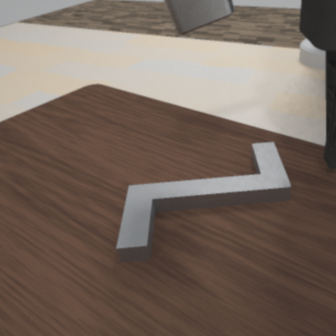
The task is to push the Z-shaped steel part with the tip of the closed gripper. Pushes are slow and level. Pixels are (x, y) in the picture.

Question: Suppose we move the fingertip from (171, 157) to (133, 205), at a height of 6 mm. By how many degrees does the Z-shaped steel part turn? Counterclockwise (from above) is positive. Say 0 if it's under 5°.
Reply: 15
